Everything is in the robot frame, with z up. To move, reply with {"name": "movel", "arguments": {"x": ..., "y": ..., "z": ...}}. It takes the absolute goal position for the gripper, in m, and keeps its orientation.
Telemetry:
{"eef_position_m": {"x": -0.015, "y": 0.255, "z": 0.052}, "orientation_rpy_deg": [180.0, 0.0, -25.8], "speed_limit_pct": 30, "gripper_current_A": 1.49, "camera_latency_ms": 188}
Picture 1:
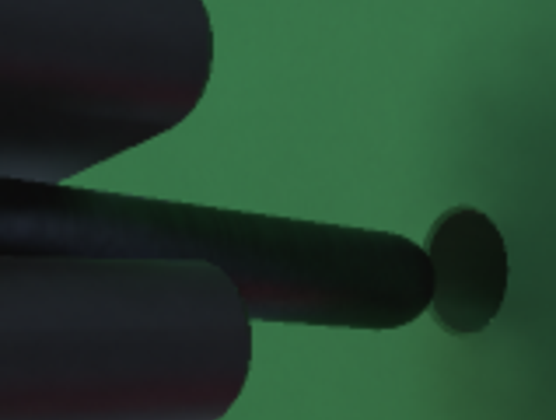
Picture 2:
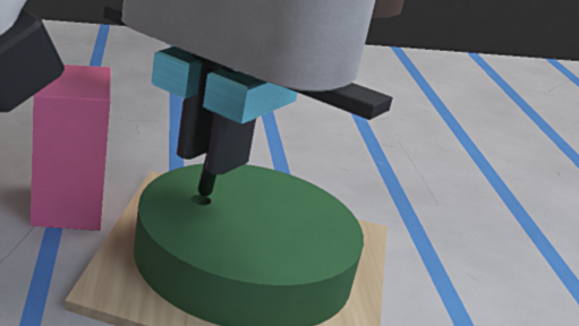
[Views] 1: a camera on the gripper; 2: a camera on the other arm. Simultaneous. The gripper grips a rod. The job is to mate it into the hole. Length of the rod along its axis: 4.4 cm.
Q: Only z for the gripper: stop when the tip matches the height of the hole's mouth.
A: {"name": "movel", "arguments": {"x": -0.015, "y": 0.255, "z": 0.050}}

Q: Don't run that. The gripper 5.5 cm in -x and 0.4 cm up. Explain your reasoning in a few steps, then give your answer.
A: Now at {"x": -0.015, "y": 0.255, "z": 0.052}
Move by {"x": -0.055, "y": 0.000, "z": 0.004}
x: -0.015 - 0.055 = -0.070
y: 0.255 + 0.000 = 0.255
z: 0.052 + 0.004 = 0.056
Answer: {"name": "movel", "arguments": {"x": -0.070, "y": 0.255, "z": 0.056}}

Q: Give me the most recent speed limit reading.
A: 30%
